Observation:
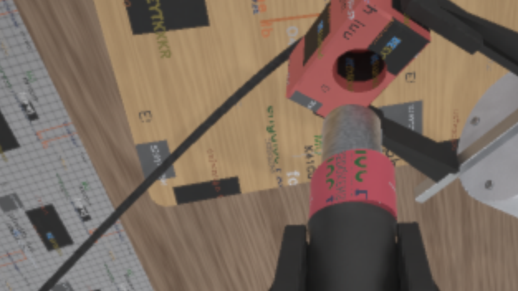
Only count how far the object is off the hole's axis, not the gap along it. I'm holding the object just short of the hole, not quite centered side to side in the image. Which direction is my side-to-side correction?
Rightward.
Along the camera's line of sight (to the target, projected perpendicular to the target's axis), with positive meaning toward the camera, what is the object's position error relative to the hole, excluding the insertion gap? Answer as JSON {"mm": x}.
{"mm": 4.5}
